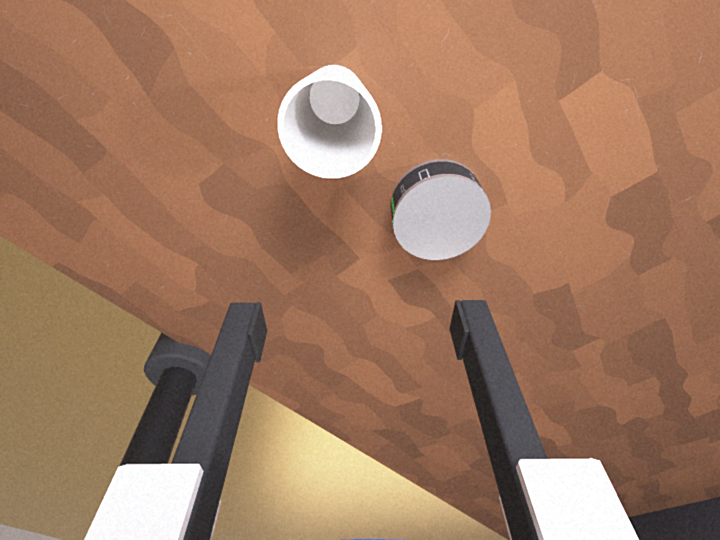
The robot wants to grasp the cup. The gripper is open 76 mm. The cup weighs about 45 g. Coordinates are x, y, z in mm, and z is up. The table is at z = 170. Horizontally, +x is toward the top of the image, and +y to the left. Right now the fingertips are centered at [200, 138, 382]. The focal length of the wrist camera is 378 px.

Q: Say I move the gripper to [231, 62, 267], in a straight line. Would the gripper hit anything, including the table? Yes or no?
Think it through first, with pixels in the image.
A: Path of the gripper's tip: [358, 315] to [485, 137]
Height above the table: 212 mm to 97 mm
Nothing is in the way.
Answer: No

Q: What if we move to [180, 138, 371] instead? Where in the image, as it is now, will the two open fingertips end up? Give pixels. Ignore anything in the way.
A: [275, 330] and [440, 328]

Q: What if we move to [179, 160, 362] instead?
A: [233, 317] and [391, 315]
